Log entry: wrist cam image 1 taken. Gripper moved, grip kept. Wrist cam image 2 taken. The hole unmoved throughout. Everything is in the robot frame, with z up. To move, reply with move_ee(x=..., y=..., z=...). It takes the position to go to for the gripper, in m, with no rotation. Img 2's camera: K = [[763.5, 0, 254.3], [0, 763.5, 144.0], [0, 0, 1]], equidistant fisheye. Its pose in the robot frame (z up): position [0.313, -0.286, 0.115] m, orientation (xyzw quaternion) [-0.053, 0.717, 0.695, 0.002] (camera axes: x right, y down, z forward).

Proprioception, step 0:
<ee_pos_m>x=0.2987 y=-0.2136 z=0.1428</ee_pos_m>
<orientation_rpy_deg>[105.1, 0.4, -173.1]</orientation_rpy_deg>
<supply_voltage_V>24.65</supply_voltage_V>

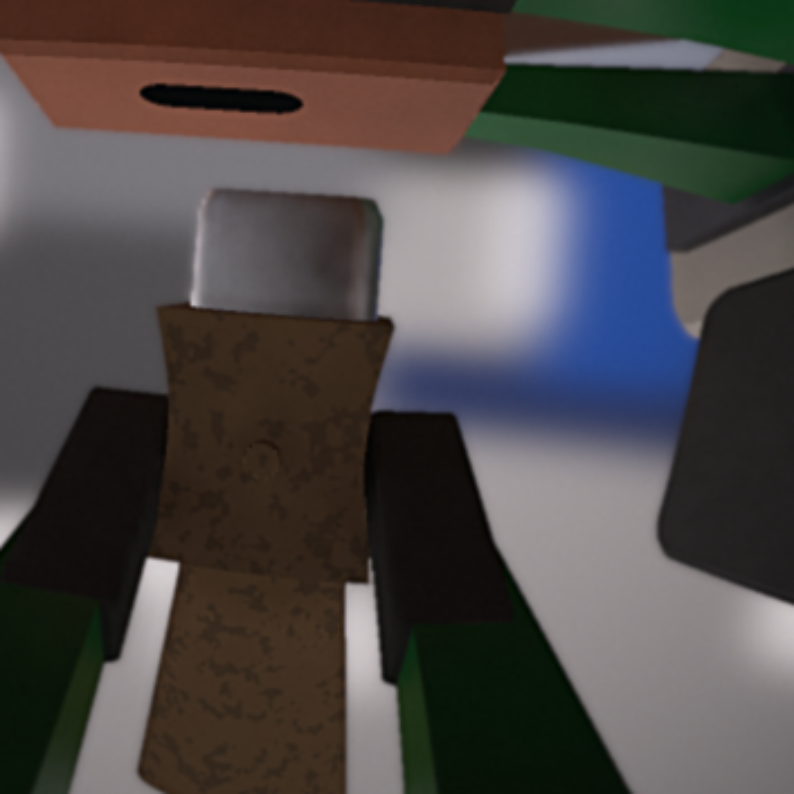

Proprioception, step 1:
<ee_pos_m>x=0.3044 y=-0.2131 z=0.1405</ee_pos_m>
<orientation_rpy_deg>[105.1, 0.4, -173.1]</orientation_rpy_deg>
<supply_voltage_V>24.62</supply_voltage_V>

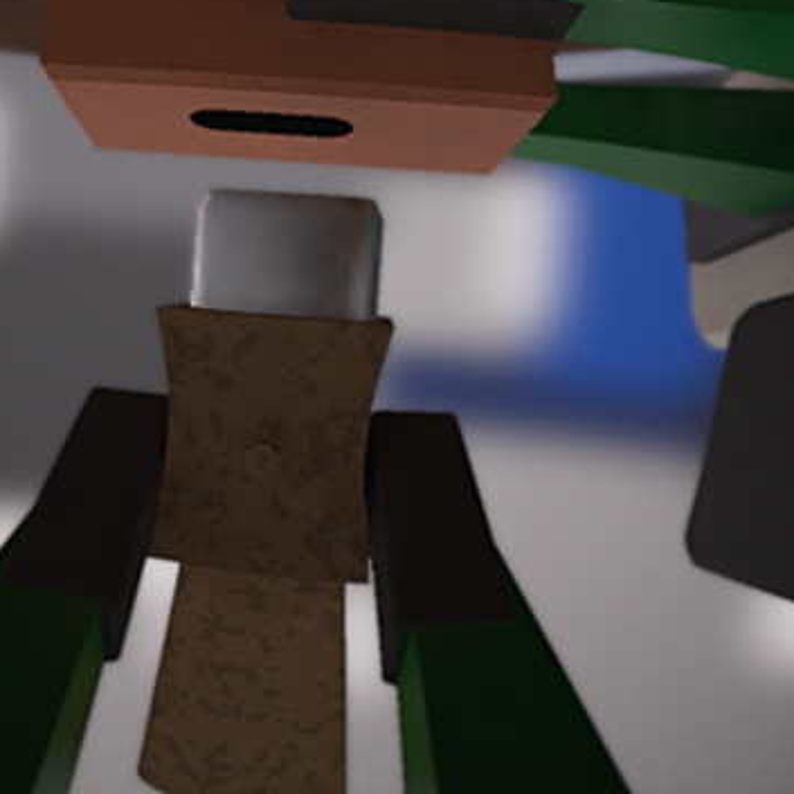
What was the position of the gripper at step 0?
x=0.2987 y=-0.2136 z=0.1428
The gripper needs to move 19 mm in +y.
move_ee(x=0.3044, y=-0.1941, z=0.1405)
